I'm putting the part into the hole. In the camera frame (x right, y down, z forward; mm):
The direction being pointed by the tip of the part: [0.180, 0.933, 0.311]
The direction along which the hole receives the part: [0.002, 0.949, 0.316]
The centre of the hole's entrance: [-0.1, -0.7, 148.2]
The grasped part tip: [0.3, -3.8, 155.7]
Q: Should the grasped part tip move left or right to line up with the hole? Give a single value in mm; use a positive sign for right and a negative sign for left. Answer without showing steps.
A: 0
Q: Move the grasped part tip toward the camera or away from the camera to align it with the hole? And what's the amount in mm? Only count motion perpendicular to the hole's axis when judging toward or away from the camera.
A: toward, 8 mm
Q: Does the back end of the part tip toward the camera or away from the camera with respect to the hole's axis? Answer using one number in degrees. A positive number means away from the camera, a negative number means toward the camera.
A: 0.0
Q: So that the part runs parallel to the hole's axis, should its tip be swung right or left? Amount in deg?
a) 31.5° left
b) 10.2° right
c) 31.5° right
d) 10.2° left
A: d
